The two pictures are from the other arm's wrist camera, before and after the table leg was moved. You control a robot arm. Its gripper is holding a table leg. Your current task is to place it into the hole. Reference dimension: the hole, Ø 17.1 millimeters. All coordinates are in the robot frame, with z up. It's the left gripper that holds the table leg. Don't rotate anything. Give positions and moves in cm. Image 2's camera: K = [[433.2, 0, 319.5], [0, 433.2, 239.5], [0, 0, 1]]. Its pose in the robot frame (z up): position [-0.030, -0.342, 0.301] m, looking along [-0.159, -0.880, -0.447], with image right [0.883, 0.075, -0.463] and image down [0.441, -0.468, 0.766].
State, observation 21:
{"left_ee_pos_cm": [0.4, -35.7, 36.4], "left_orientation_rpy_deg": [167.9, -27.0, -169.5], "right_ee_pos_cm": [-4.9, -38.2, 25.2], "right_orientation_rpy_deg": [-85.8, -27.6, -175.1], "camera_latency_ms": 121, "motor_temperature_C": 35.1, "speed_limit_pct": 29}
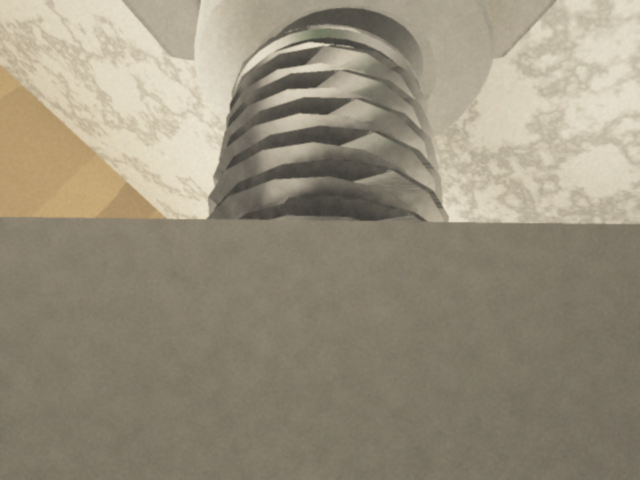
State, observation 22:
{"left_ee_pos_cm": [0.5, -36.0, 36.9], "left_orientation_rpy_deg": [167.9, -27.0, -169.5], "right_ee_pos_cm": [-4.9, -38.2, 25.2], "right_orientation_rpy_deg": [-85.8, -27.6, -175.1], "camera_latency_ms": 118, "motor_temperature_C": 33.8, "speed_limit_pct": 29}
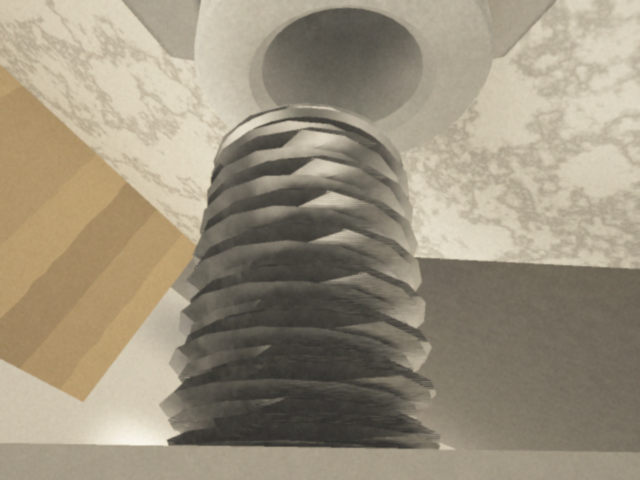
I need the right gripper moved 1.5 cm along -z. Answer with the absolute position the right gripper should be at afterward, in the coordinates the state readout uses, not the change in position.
[-4.9, -38.2, 23.7]
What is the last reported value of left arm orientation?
[167.9, -27.0, -169.5]
